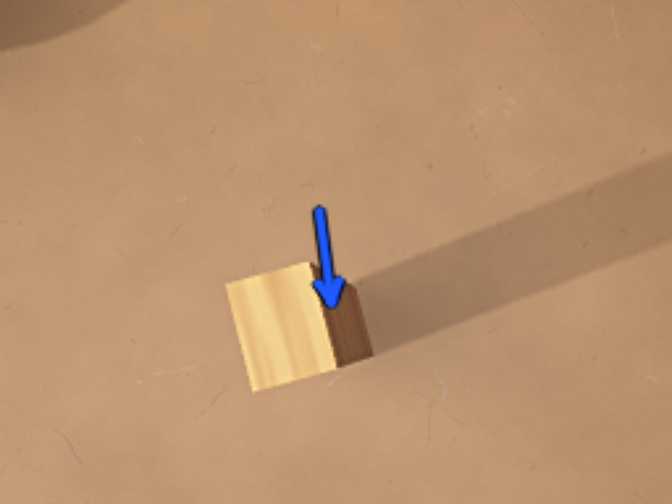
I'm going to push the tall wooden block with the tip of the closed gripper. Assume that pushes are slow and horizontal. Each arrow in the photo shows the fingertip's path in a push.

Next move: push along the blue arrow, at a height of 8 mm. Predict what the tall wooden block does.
It slides along with almost no turn.
